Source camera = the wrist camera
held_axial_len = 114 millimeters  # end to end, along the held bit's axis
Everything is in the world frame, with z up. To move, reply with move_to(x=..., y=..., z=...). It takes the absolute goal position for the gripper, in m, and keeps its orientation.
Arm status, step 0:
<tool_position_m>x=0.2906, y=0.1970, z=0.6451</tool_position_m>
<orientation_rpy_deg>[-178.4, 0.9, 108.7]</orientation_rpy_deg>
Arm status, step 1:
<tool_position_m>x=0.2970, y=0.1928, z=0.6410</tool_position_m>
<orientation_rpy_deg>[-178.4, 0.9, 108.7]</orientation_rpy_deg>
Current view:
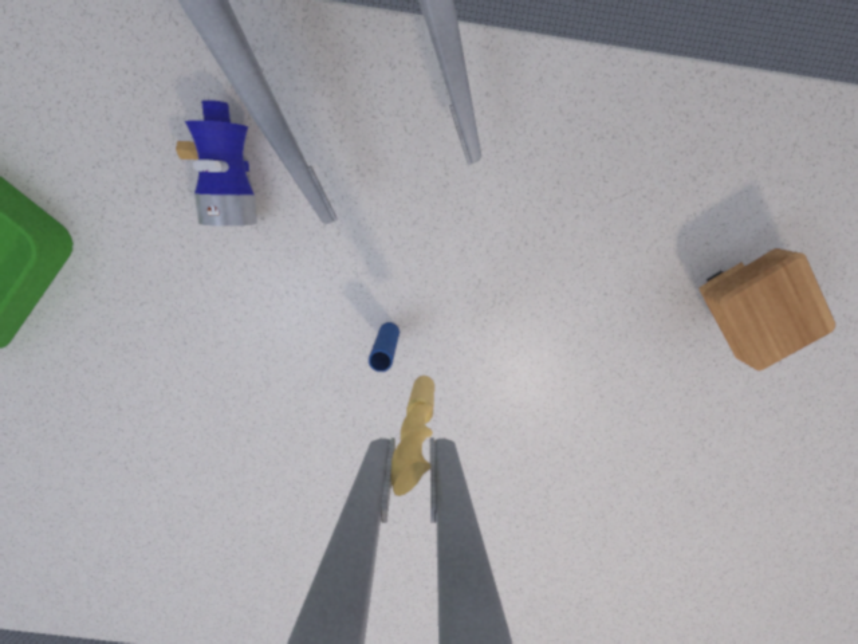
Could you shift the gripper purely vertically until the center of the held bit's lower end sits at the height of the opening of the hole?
move_to(x=0.2970, y=0.1928, z=0.6183)
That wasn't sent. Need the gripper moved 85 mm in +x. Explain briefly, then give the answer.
Now at x=0.2970, y=0.1928, z=0.6410
Move by x=0.0850, y=0.0000, z=0.0000
x: 0.2970 + 0.0850 = 0.3820
y: 0.1928 + 0.0000 = 0.1928
z: 0.6410 + 0.0000 = 0.6410
=> move_to(x=0.3820, y=0.1928, z=0.6410)
